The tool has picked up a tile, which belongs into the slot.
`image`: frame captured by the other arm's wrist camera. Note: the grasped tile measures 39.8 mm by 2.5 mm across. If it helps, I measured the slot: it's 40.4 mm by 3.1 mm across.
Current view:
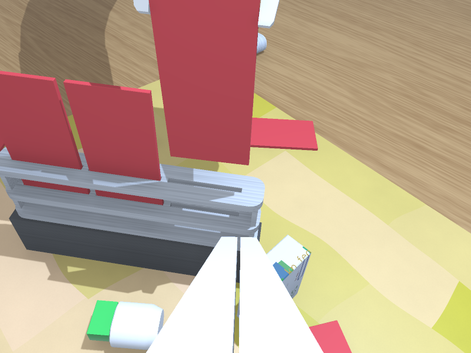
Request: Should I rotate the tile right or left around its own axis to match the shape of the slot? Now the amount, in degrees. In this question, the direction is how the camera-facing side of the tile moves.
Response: 0 deg

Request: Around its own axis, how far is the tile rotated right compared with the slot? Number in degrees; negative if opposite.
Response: 0

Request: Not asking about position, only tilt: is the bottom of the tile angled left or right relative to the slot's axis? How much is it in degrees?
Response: 2 deg right

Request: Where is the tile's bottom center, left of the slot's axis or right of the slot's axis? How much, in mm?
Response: 2.5 mm right

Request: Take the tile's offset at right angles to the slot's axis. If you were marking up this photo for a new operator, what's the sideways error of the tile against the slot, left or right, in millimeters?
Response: Right, 2.5 mm

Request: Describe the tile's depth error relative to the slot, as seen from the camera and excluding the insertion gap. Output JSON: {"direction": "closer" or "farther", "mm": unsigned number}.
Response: {"direction": "closer", "mm": 1.6}

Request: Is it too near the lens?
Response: Yes

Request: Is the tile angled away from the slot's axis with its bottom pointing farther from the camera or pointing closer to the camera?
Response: farther

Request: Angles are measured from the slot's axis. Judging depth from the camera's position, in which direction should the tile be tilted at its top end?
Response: Away from the camera's position

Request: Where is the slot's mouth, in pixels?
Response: [204, 184]

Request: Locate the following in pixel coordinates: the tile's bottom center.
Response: [209, 159]

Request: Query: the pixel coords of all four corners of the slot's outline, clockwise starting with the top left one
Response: [168, 177], [241, 188], [241, 192], [167, 181]

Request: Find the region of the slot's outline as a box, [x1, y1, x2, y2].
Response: [167, 177, 241, 192]

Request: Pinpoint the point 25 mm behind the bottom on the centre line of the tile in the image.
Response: [208, 120]

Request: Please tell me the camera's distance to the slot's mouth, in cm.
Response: 21.7 cm

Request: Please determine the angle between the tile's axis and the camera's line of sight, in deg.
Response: 45

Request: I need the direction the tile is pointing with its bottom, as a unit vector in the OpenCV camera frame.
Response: [-0.02, 0.67, 0.74]

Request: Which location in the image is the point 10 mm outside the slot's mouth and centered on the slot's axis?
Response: [204, 171]

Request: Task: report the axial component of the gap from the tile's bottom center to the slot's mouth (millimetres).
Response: 20.6

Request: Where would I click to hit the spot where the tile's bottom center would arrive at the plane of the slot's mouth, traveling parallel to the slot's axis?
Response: [209, 187]
